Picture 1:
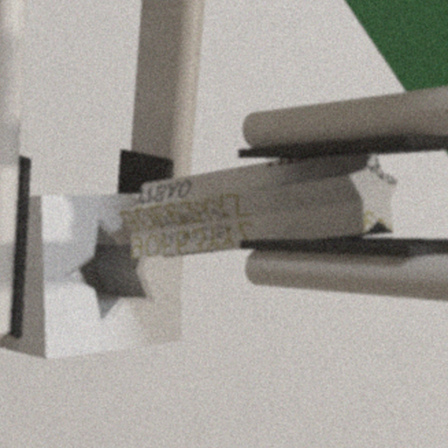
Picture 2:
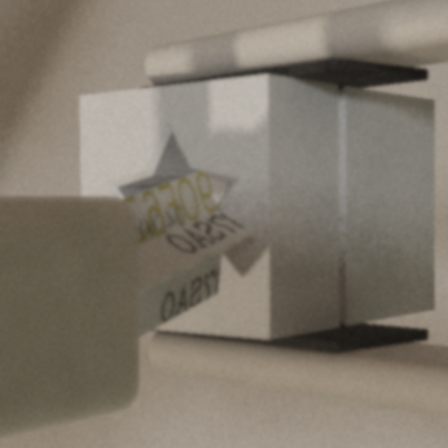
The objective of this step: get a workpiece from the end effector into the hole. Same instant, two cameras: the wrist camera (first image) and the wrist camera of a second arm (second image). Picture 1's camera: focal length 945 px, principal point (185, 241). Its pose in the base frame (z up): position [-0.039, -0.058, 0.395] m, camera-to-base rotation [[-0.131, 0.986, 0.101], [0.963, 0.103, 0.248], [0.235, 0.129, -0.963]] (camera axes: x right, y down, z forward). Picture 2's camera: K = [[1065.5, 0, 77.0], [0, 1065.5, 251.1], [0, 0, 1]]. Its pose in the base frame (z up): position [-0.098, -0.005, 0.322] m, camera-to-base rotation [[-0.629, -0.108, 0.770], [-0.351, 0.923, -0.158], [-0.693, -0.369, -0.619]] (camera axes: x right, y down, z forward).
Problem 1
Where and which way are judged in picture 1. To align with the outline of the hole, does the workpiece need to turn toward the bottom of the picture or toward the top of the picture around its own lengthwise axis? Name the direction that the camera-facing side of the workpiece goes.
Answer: down
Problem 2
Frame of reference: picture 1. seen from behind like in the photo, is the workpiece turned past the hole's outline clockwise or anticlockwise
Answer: clockwise
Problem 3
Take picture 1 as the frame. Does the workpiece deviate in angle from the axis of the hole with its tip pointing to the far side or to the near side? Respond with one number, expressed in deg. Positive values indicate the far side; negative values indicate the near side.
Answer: -11
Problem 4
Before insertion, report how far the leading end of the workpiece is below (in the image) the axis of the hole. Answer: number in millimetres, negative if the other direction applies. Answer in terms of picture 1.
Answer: -7.8
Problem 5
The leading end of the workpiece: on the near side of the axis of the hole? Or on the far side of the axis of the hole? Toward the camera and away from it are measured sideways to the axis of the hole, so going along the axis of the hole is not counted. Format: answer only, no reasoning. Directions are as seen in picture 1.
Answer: far side
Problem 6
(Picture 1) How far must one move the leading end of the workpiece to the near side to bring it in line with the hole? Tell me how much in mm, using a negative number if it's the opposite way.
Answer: +1.6
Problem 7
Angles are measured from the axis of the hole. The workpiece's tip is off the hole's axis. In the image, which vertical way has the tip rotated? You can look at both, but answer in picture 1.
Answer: Down
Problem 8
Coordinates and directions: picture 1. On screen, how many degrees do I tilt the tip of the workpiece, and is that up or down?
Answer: 7°, up
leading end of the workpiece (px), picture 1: (146, 224)
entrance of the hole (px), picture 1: (115, 272)
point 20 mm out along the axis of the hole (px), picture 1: (192, 278)
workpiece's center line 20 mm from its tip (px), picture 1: (247, 210)
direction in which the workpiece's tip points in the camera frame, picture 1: [-0.75, 0.09, 0.66]
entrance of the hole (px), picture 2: (168, 208)
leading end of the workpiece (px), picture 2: (193, 231)
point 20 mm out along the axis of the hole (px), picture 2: (34, 210)
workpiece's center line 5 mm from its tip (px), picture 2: (167, 243)
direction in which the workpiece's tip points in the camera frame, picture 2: [0.59, -0.24, 0.77]
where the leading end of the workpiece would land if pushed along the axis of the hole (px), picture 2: (227, 230)
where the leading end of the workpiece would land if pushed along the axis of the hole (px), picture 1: (126, 224)
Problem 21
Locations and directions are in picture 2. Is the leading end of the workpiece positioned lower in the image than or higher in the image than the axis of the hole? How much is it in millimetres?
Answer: lower, 2.4 mm
